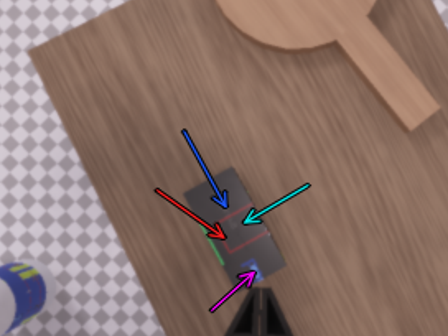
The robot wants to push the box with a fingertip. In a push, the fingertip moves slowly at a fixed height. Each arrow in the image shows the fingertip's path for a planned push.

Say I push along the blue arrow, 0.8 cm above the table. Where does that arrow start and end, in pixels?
From (184, 131) to (225, 206)

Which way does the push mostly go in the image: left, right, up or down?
down

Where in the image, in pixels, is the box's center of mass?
(235, 227)

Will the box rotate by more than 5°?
No.
